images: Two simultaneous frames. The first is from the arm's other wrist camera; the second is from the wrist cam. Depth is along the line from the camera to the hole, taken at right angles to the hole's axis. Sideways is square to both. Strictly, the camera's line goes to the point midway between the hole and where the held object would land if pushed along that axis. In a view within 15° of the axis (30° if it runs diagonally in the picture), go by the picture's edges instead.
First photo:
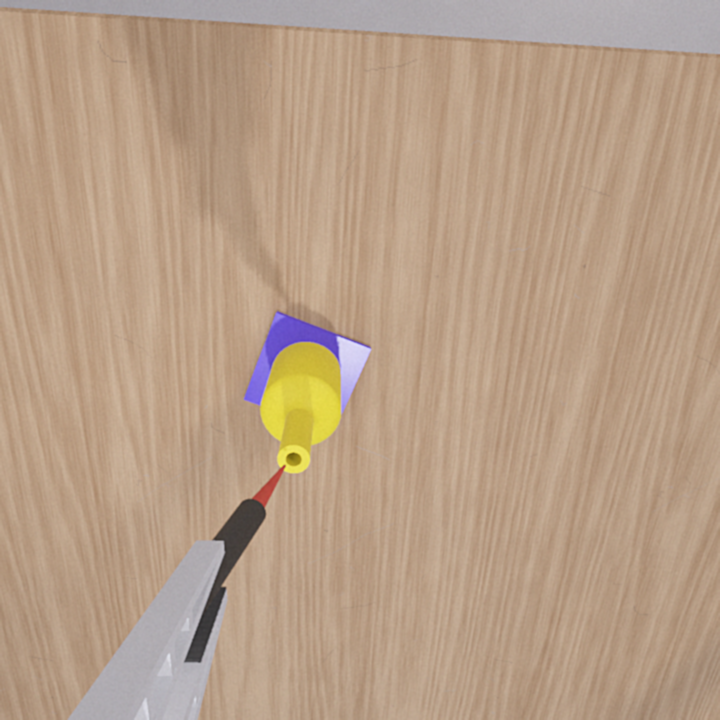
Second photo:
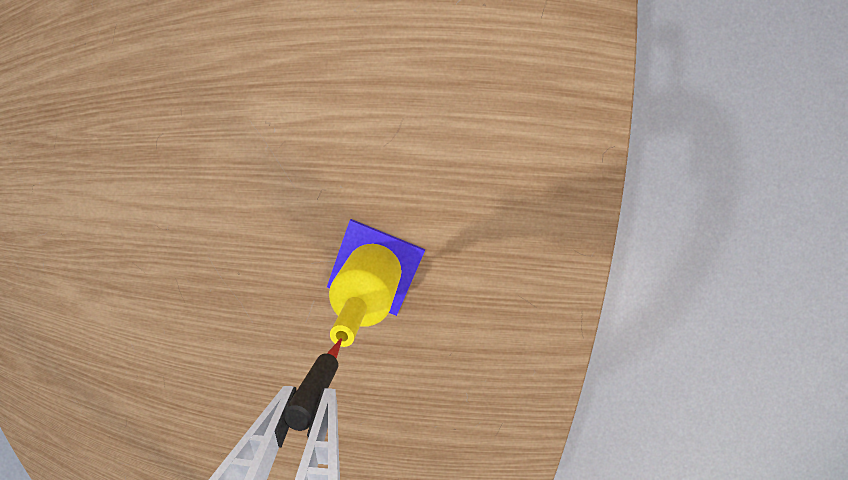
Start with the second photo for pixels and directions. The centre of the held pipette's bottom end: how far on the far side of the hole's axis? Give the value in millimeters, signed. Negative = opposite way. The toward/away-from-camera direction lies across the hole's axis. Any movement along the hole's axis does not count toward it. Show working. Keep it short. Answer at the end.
The second photo: tip at [341, 339], hole at [341, 336]
The first photo: tip at [284, 465], hole at [293, 459]
Let g be the gap along the axis, d the offset away from the second photo's camera, and s the offset to the right in the second photo
s ≈ 0.3 mm
In the second photo it looks 1.5 mm out along the axis: 0.58 g + 0.82 d = 1.5
In the first photo it looks -2.9 mm across the axis (right is positive): 0.96 d + 0.29 s = -2.9
Solving: g = 7.0 mm, d = -3.1 mm
=> -3.1

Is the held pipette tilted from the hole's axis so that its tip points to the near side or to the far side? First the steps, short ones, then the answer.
If it were straight, the held pipette would be seen about 36° from end-on
It's seen about 22° from end-on
Its tail end leans 36 - 22 = 14° to the near side, so its tip points to the far side
=> far side
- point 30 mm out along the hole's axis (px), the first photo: [286, 506]
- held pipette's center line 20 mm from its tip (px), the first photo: [265, 492]
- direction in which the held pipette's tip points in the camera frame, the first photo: [0.19, -0.27, 0.94]
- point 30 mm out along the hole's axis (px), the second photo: [325, 371]
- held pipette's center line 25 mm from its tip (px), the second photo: [330, 357]
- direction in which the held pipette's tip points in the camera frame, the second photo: [0.00, -0.09, 1.00]
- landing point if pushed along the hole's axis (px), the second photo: [344, 331]
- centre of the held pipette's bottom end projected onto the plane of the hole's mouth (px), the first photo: [286, 455]

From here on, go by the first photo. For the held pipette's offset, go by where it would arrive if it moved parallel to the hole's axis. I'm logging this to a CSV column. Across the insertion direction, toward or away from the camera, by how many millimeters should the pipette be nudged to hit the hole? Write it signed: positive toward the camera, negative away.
-1.2

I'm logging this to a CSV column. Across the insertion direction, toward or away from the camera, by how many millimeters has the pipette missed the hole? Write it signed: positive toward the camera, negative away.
1.2
